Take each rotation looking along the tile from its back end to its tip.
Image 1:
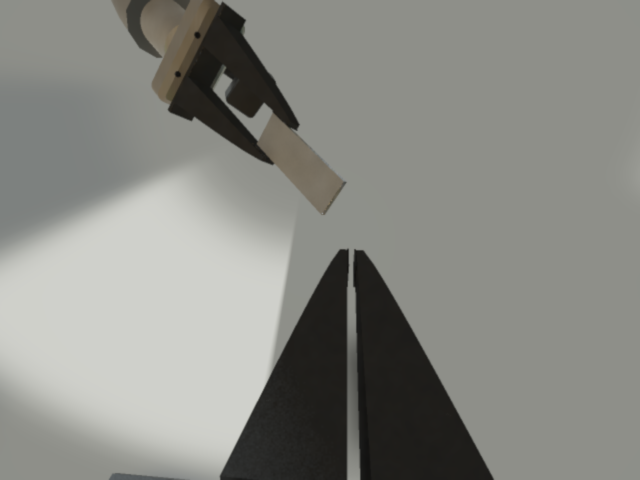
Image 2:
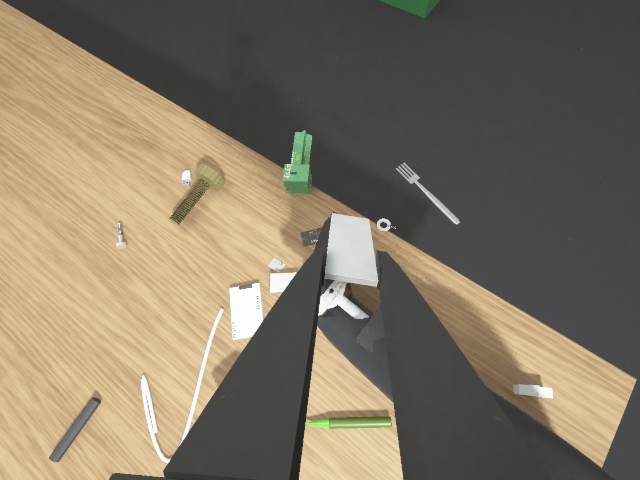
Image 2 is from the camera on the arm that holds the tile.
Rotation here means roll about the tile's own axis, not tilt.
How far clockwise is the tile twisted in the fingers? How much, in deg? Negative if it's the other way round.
6.6

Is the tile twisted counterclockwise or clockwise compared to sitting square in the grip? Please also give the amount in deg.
Clockwise, 6.6°
